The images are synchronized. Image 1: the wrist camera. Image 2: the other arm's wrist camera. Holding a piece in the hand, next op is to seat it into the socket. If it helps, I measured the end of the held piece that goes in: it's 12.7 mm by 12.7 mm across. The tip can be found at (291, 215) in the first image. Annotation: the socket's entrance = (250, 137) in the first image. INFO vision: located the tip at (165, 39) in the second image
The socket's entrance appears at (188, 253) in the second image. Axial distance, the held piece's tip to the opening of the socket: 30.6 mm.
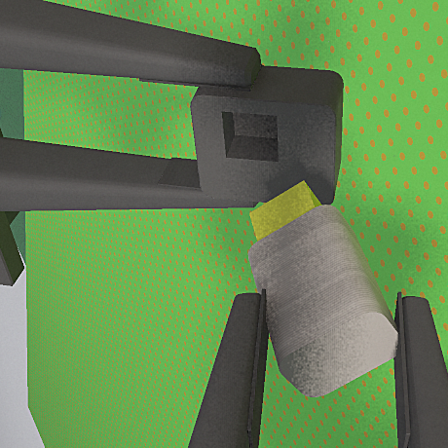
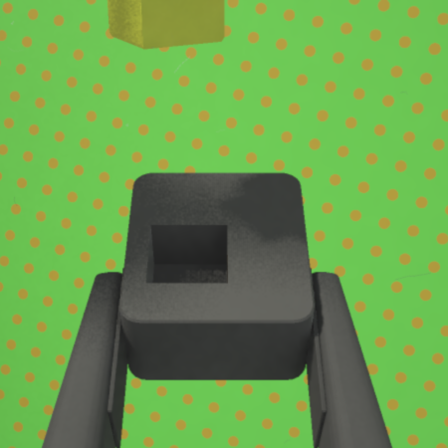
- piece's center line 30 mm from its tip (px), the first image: (330, 322)
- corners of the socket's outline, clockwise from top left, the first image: (221, 111), (276, 115), (278, 161), (225, 157)
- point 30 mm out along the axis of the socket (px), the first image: (222, 217)
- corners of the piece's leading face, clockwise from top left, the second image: (112, 36), (184, 30), (221, 41), (144, 49)
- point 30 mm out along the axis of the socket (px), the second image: (181, 102)
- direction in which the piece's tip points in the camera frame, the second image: [0.00, 0.90, 0.43]
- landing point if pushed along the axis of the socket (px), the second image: (174, 192)
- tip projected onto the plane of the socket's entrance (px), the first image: (312, 132)
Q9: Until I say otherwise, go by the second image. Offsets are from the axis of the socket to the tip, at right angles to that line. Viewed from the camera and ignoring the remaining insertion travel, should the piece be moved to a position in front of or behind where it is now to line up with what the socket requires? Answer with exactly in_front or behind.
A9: in_front
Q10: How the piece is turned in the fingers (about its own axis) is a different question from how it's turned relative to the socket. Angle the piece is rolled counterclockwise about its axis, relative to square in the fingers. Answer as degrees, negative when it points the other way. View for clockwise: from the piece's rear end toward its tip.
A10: 28
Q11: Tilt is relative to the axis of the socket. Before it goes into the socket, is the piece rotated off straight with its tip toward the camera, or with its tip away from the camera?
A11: It's rotated with its tip toward the camera.
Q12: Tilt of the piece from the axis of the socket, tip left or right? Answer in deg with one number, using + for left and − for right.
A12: 1
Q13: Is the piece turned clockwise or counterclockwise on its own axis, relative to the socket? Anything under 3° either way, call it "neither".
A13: counterclockwise
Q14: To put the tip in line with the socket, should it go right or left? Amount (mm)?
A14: right, 1.8 mm
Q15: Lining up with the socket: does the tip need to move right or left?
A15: right
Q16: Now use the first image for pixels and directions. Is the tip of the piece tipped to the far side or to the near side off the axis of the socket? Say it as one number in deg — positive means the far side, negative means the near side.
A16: 6
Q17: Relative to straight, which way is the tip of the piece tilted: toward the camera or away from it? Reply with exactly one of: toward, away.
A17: away
